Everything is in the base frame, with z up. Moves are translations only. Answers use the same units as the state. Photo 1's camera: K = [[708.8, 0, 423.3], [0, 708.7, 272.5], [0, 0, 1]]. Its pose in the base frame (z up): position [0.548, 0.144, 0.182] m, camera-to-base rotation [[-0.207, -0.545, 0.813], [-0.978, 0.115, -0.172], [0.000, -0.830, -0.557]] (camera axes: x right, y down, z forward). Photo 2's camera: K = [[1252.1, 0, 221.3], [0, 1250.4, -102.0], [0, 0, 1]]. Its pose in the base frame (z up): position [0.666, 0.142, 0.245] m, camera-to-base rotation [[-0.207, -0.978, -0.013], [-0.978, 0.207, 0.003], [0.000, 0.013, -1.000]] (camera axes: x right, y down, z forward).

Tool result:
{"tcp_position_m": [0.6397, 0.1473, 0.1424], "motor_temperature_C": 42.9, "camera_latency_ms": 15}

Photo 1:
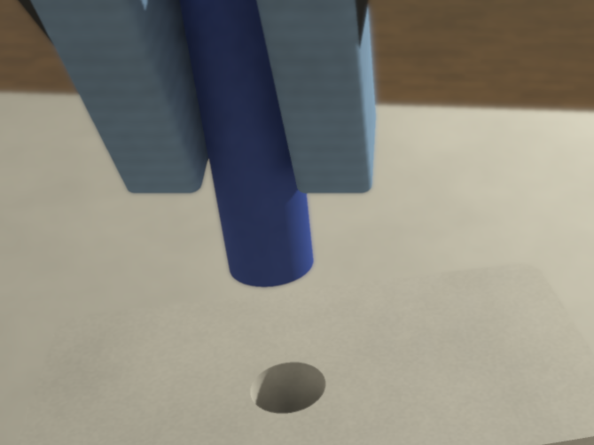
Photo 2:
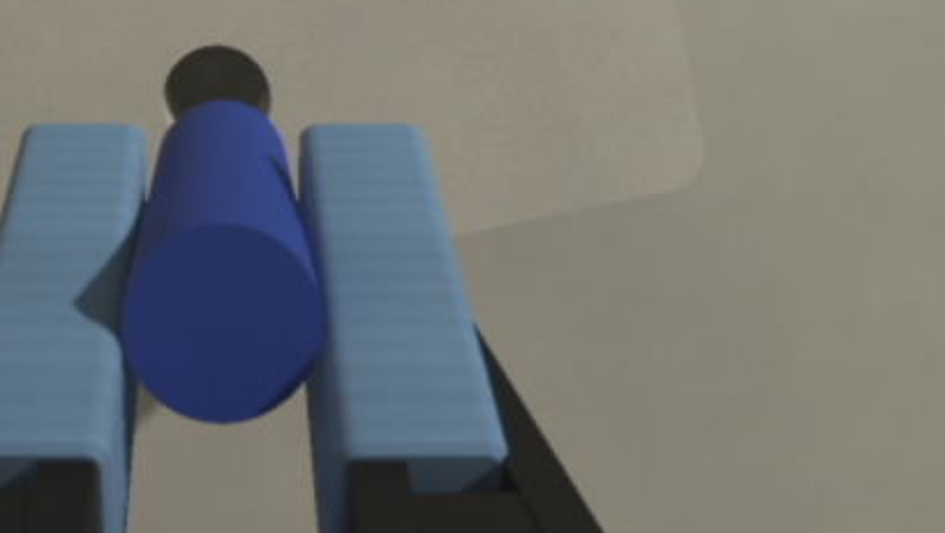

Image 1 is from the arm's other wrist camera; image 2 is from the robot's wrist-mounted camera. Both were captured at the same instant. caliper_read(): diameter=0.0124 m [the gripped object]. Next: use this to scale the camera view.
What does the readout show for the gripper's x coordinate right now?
0.6397
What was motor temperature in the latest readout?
42.9 C
